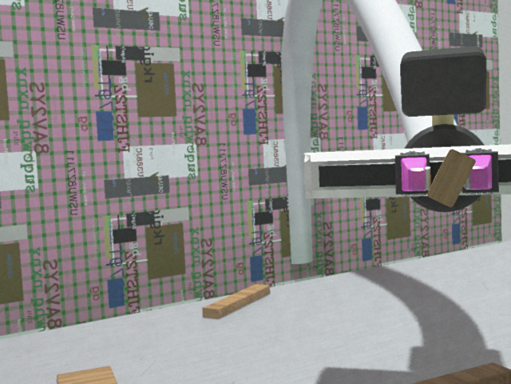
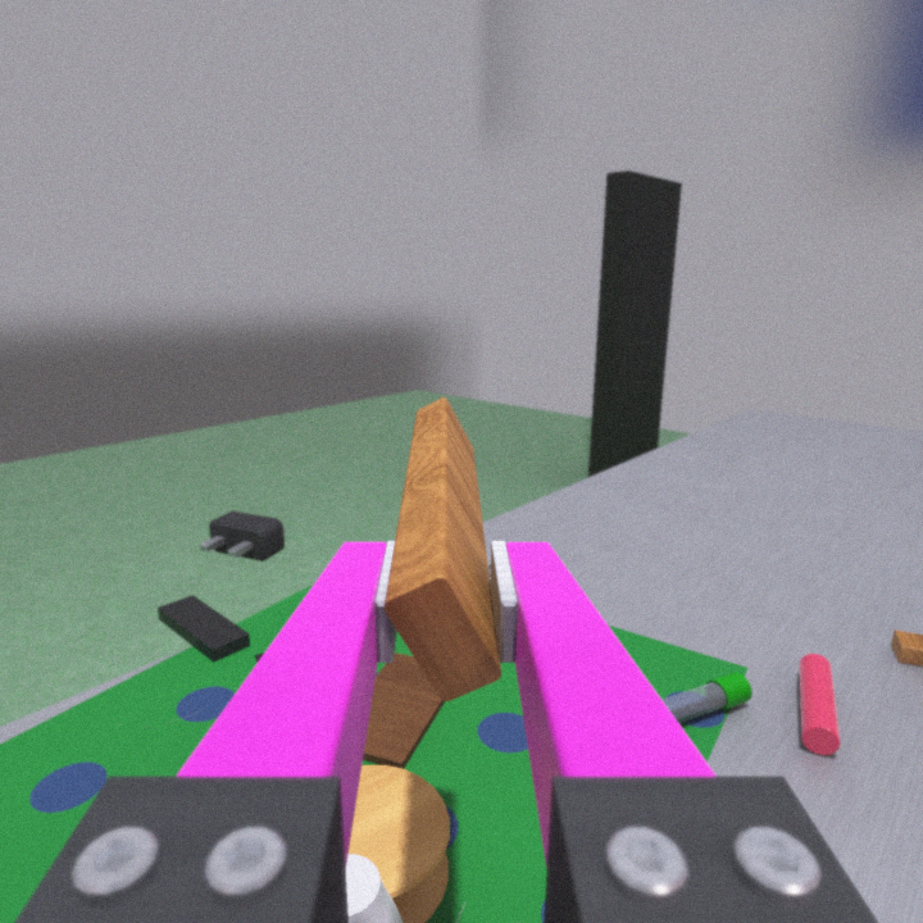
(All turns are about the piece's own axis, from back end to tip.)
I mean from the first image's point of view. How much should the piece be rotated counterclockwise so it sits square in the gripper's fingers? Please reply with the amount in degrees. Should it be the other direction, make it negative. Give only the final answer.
28
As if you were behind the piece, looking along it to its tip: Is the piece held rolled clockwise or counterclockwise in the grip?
counterclockwise
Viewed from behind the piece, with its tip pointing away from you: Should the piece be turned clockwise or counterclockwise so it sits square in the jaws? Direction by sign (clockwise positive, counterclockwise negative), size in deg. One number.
28
